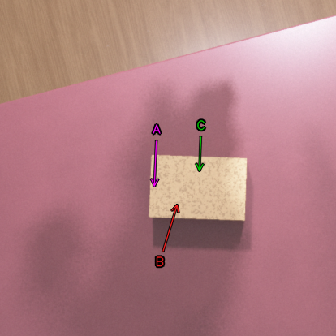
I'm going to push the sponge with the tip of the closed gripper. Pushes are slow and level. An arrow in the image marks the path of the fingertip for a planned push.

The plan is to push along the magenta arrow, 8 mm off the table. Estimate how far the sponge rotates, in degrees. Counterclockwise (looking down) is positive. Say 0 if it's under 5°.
31
